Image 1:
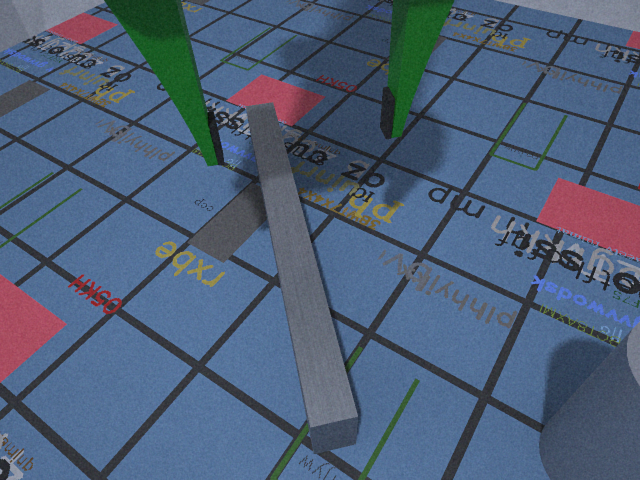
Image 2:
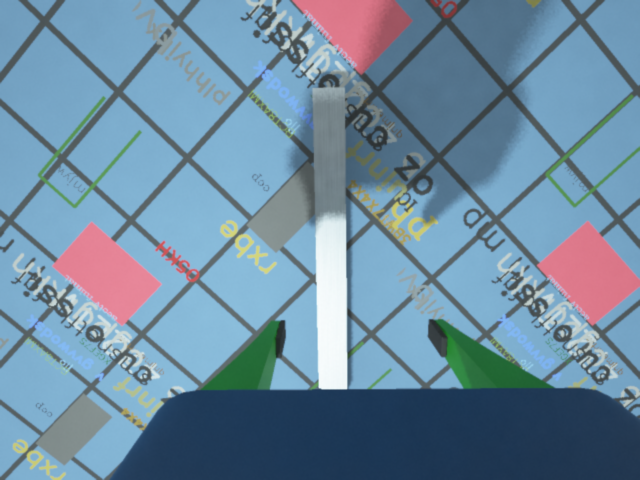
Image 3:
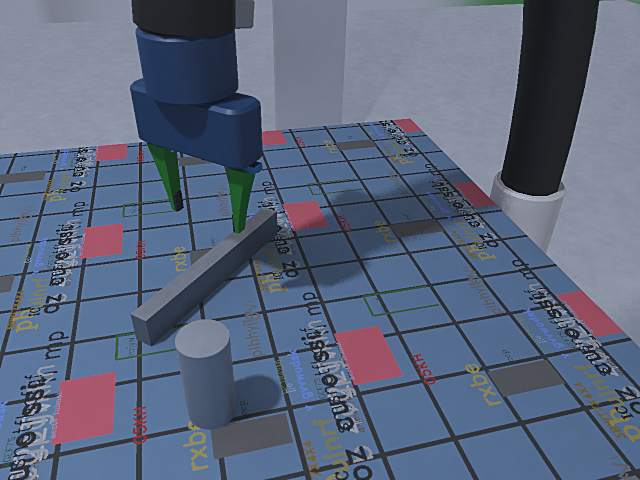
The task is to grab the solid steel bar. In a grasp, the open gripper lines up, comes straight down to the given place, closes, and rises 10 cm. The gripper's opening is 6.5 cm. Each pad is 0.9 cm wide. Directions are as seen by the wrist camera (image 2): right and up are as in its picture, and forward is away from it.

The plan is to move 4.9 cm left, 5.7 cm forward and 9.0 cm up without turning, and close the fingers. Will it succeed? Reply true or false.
false

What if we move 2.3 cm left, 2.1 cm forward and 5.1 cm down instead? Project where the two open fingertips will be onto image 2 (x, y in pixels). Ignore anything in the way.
(246, 416) and (371, 415)

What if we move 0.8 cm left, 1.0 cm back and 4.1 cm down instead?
(265, 429) and (416, 428)

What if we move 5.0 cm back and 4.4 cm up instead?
(270, 229) and (475, 227)

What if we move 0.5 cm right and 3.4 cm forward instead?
(300, 313) and (418, 312)
